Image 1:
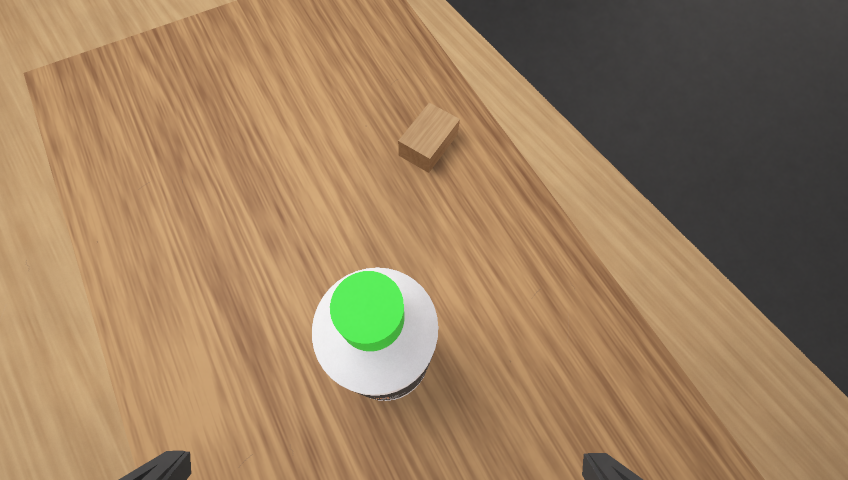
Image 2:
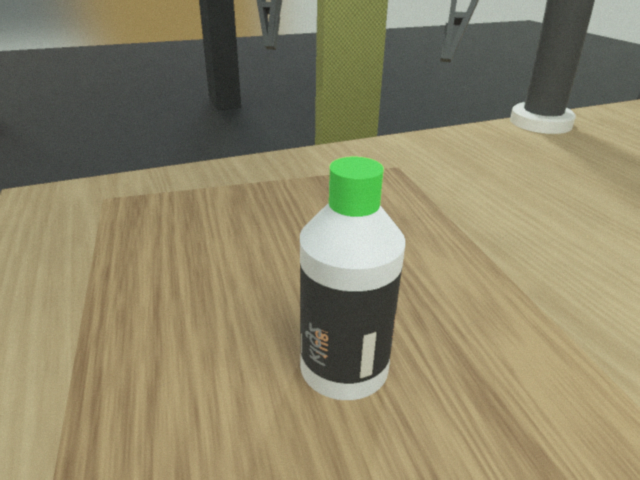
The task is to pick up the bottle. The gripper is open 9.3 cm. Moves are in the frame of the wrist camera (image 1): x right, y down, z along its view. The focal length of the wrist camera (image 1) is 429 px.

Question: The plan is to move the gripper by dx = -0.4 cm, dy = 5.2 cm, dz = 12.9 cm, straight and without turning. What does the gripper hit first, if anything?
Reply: Nothing

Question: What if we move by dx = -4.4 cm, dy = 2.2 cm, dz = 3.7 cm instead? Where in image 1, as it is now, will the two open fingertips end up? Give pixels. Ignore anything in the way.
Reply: [114, 470] and [405, 471]

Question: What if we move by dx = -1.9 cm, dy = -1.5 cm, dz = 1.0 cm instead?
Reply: [139, 381] and [496, 385]

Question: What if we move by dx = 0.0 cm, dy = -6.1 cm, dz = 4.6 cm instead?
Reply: [264, 215] and [533, 220]

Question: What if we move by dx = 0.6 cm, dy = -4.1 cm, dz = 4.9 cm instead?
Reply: [283, 271] and [547, 276]

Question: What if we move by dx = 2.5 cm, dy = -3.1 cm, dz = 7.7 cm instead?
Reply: [351, 292] and [573, 295]

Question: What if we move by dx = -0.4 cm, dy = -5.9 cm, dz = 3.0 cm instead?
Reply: [232, 219] and [535, 224]

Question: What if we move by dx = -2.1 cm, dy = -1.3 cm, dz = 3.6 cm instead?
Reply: [186, 362] and [476, 365]
